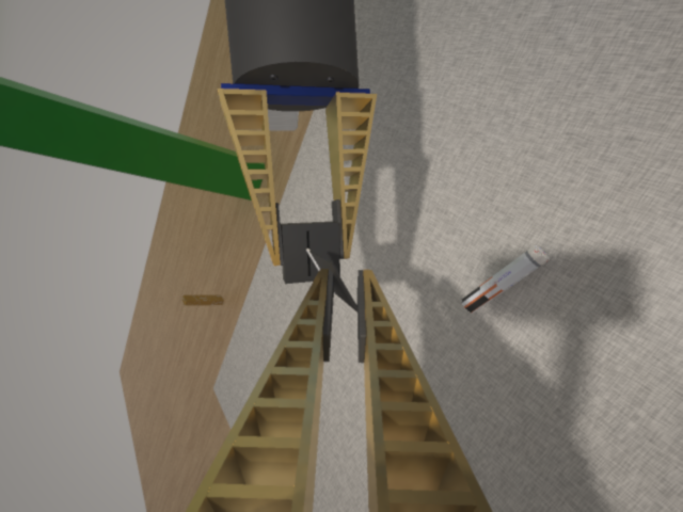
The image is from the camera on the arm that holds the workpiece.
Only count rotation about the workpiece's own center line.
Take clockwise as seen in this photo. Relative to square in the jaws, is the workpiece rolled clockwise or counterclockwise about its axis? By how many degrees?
Counterclockwise, 31.2°
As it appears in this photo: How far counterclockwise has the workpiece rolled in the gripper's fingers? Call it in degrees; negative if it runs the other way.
+31.2
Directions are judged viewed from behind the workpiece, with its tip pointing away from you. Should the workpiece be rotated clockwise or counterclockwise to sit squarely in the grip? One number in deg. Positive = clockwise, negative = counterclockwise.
+31.2
